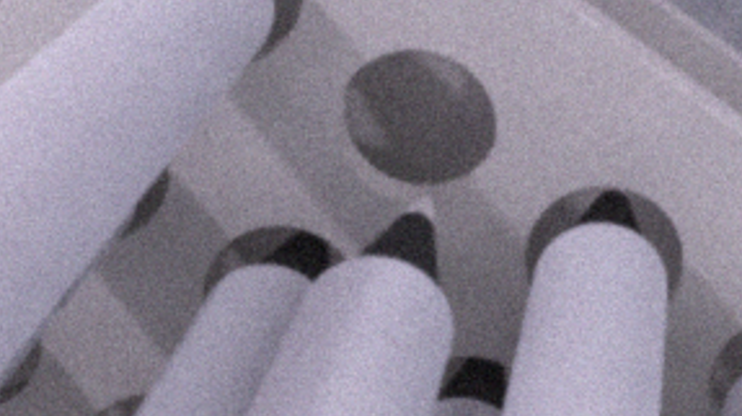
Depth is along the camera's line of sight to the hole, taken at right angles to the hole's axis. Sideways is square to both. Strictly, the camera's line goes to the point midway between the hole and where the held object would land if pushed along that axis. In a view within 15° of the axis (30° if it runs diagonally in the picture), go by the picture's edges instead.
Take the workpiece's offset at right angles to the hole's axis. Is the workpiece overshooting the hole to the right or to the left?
right
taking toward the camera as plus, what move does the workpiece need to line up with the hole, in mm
+6.9 mm
